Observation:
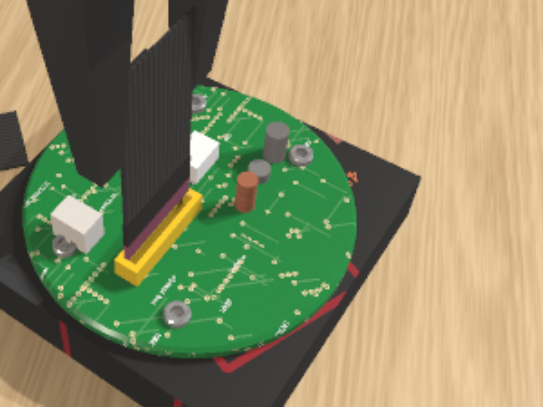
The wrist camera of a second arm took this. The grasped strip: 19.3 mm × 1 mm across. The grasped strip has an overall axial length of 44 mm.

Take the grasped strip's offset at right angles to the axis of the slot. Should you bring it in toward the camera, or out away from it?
Out away from it
